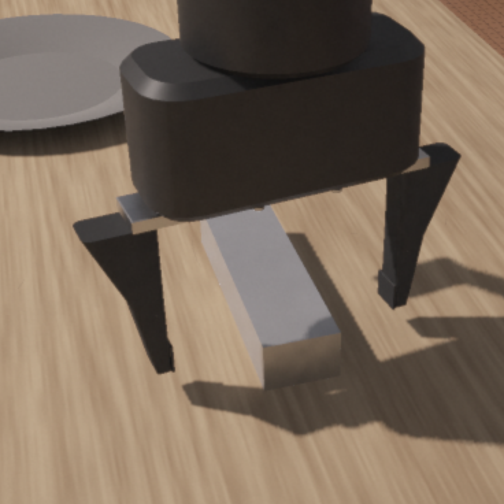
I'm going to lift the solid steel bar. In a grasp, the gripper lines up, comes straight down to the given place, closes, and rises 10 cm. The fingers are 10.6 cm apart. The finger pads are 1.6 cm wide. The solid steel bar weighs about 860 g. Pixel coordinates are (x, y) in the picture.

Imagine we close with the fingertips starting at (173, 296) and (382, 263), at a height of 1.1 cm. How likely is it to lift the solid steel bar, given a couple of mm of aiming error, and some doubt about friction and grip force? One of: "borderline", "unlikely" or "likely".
likely
